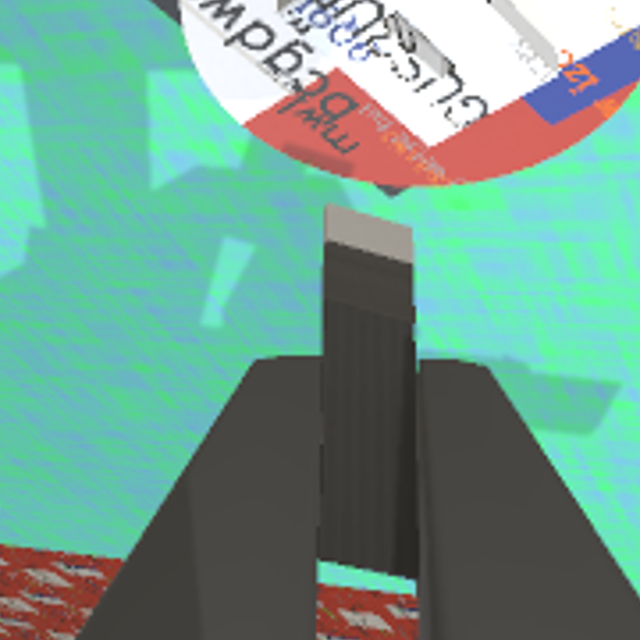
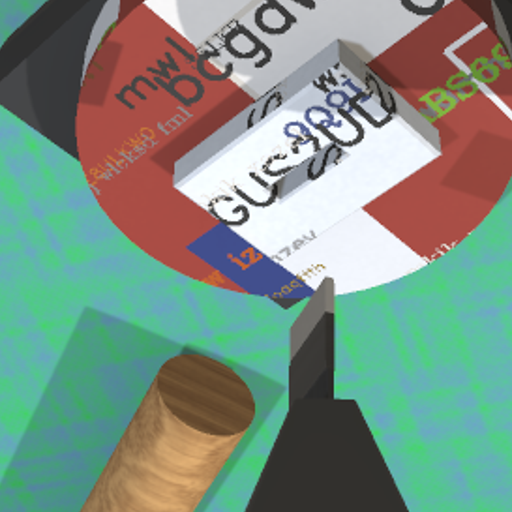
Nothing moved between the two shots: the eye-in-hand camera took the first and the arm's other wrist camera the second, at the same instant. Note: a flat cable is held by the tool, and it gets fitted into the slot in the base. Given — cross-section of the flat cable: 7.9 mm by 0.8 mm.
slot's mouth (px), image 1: [419, 47]
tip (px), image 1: [368, 218]
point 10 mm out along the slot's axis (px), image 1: [417, 121]
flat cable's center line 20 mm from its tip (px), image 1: [369, 419]
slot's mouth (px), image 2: [305, 173]
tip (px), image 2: [311, 304]
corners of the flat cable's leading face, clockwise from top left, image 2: [325, 276], [334, 278], [298, 330], [289, 328]
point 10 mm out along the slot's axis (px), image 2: [307, 241]
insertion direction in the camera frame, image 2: [0.00, -0.77, 0.64]
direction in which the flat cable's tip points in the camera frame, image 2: [0.03, -0.80, 0.60]
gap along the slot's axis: 21.9 mm
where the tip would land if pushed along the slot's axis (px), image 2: [306, 143]
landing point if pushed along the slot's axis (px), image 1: [378, 45]

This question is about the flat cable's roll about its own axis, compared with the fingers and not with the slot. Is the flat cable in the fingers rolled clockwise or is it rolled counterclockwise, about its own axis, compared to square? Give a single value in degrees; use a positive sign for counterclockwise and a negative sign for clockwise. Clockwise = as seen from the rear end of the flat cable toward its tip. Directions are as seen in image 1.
-22

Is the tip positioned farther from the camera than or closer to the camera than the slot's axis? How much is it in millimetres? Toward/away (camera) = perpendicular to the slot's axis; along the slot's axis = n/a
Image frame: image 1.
0.1 mm closer

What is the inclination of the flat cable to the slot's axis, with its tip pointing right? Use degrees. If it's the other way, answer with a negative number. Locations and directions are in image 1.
-3

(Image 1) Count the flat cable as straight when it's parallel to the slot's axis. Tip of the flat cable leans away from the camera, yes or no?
No

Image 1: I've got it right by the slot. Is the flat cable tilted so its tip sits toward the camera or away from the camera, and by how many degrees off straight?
Tip toward the camera, 2°

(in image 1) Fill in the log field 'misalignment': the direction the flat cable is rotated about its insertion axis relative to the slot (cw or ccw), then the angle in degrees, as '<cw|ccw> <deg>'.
ccw 24

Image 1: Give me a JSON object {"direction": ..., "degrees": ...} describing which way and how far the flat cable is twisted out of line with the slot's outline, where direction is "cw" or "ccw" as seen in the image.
{"direction": "ccw", "degrees": 24}
